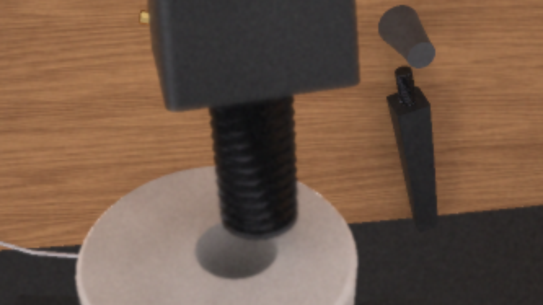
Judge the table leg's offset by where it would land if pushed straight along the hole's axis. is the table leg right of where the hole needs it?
yes
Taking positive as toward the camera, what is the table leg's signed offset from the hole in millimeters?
-3.1 mm
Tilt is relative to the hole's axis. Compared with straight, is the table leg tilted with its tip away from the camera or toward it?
It's tilted with its tip toward the camera.
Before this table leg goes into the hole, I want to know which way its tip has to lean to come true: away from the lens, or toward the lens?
Away from the lens
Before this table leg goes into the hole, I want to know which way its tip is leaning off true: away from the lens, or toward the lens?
Toward the lens
